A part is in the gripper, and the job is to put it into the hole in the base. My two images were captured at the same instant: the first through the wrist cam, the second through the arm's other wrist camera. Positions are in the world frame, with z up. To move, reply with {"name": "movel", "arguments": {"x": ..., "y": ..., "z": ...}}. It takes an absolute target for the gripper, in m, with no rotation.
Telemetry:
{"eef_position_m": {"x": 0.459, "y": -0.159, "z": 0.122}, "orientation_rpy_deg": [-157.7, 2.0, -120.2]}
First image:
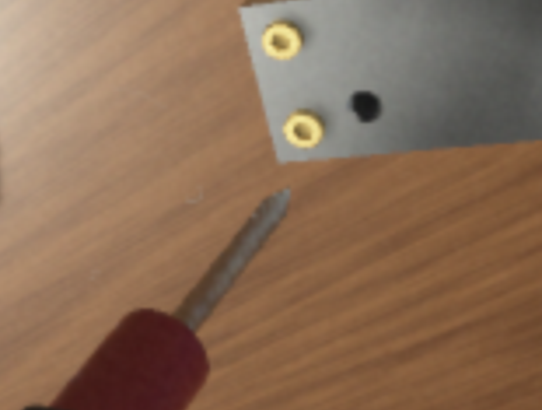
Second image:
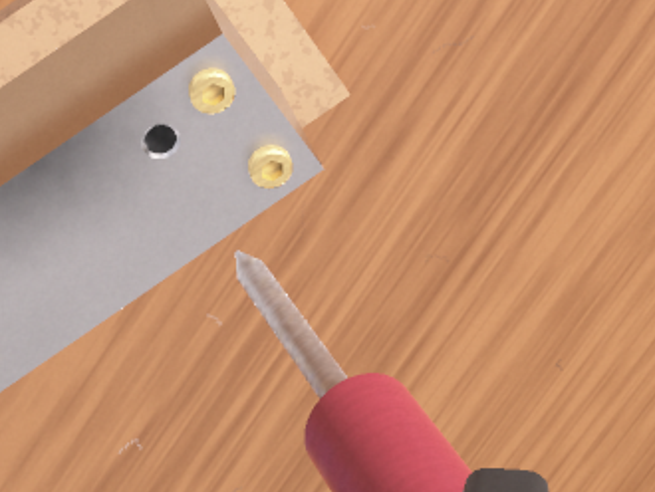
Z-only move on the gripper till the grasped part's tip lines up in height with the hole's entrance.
{"name": "movel", "arguments": {"x": 0.459, "y": -0.159, "z": 0.093}}

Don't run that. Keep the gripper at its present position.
{"name": "movel", "arguments": {"x": 0.459, "y": -0.159, "z": 0.122}}
